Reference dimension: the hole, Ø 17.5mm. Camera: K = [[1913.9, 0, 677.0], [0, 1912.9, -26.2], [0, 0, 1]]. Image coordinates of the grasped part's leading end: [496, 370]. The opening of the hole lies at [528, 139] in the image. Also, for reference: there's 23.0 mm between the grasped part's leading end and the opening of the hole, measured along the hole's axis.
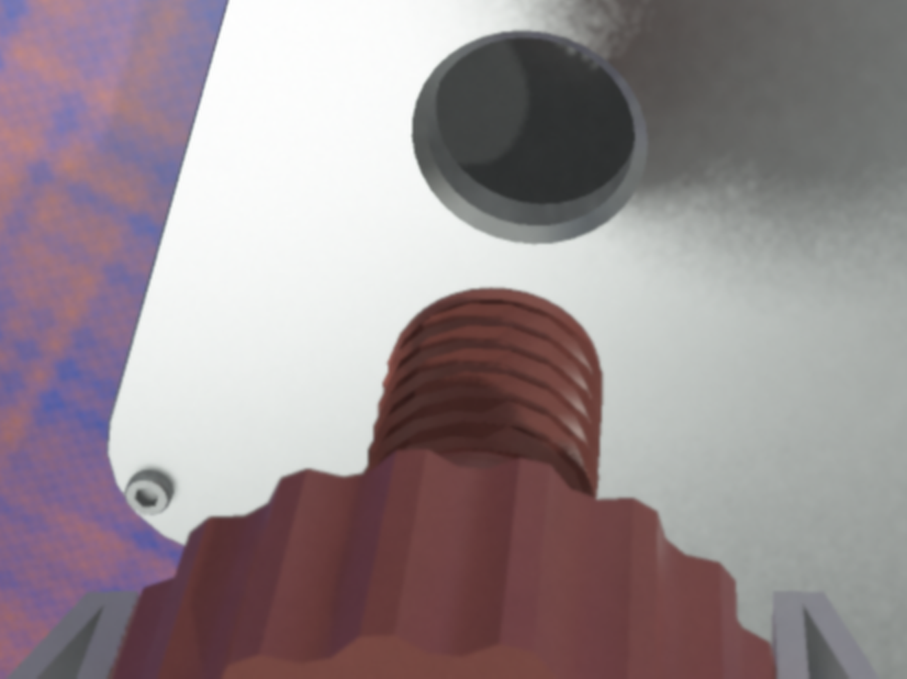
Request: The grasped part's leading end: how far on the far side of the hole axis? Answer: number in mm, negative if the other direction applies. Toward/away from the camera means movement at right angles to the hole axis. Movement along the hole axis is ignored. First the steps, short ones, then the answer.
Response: Tip at [496, 370], hole at [528, 139]
Gap along the axis ≈ 23.0 mm
Pushed straight in, it lands at [540, 217]
Its miss has a component of 70.7 px farther from the camera
Scale that way ≈ 10.55 px/mm
Offset = 70.7 / 10.55 = 6.7 mm
Final answer: 6.7
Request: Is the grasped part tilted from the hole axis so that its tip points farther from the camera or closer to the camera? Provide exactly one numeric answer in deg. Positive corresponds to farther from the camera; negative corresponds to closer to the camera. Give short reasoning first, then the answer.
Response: Tip at [496, 370]
20 mm back along its center line: [470, 566]
If it were straight, that would be at [446, 546]
The difference has a component of 13.8 px farther from the camera
At about 12.7 px/mm, that's 13.8 / 12.7 = 1.1 mm
Its back end leans asin(1.1 / 20) = 3° that way, so its tip points closer to the camera
Final answer: -3
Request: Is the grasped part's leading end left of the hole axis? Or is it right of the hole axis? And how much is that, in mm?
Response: 2.9 mm right
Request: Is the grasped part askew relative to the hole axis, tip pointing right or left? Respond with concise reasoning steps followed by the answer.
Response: Tip at [496, 370]
20 mm back along its center line: [470, 566]
If it were straight, that would be at [446, 546]
The difference has a component of 29.2 px right
At about 15.74 px/mm, that's 29.2 / 15.74 = 1.9 mm
Its back end leans asin(1.9 / 20) = 5° that way, so its tip points left
Final answer: Left
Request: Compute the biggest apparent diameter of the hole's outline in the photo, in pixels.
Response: 211
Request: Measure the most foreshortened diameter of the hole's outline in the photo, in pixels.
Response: 186
